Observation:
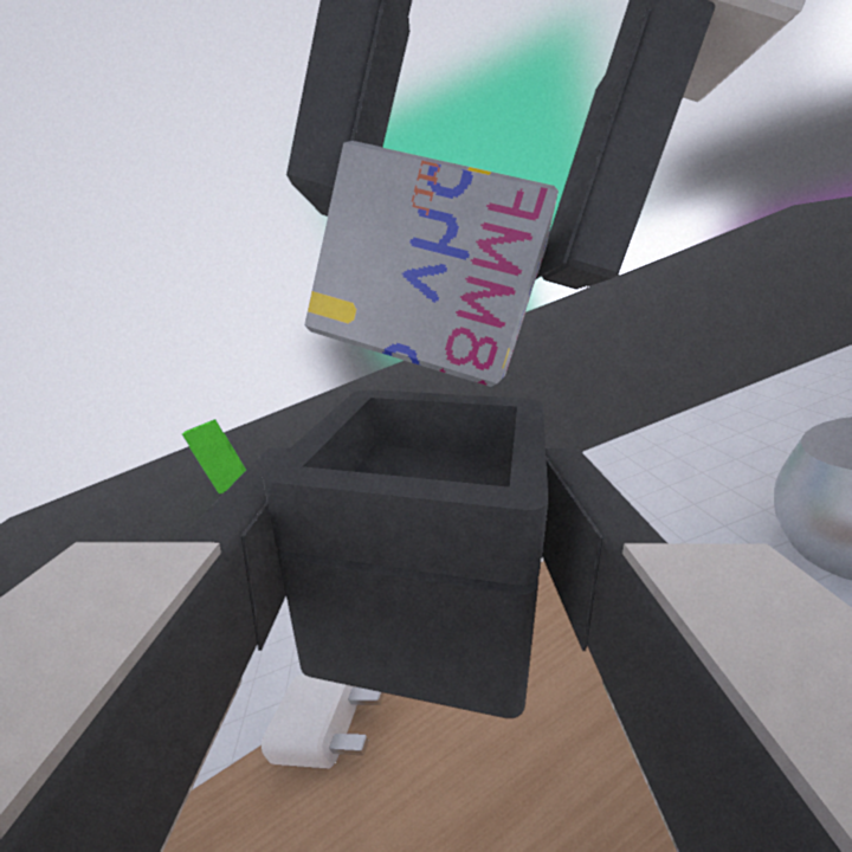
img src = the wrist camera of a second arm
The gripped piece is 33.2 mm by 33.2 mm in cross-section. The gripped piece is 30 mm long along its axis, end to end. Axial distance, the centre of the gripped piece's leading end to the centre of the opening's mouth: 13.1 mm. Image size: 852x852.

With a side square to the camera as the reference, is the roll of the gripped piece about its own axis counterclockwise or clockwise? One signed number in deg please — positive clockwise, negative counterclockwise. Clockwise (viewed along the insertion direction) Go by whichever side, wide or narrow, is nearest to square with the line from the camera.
13
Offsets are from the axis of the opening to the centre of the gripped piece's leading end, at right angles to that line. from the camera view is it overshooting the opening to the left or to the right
to the left
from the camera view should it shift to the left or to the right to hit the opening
to the right
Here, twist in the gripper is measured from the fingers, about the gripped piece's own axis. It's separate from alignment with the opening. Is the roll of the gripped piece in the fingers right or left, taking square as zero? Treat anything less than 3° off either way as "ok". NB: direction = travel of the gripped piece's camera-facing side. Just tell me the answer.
left
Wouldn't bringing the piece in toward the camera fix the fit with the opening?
Yes
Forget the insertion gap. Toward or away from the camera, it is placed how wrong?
Too far away from the camera
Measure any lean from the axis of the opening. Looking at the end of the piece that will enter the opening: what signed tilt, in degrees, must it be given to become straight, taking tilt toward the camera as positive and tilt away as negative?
-11°
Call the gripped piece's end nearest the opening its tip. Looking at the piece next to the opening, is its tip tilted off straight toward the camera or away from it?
Its tip is tilted off toward the camera.
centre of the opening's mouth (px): (424, 432)
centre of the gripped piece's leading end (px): (419, 358)
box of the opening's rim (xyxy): [302, 397, 517, 487]
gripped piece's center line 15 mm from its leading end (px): (440, 281)
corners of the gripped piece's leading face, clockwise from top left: (309, 331), (372, 339), (500, 378), (490, 386)
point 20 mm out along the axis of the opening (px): (422, 329)
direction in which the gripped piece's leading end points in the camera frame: [-0.27, 0.94, 0.21]
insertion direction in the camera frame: [0.02, 0.92, 0.40]
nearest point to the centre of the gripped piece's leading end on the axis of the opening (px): (423, 367)
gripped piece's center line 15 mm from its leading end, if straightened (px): (417, 278)
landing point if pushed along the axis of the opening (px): (420, 419)
